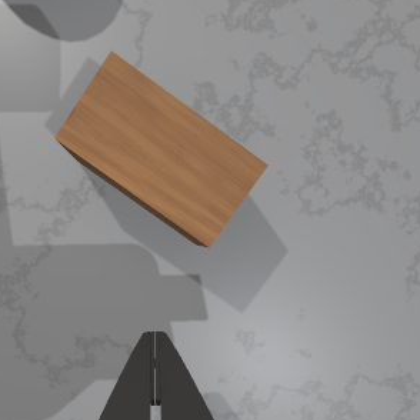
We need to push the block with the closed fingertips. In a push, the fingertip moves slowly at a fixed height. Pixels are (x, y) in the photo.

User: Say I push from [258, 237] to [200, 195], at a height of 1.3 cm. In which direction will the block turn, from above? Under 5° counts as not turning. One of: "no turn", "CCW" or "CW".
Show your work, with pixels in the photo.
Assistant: In the photo, it goes mostly left.
The center of mass is at [160, 163].
The push's line passes through the center of mass.
Pushing left, through the center of mass, slides it with almost no turn.
Answer: no turn
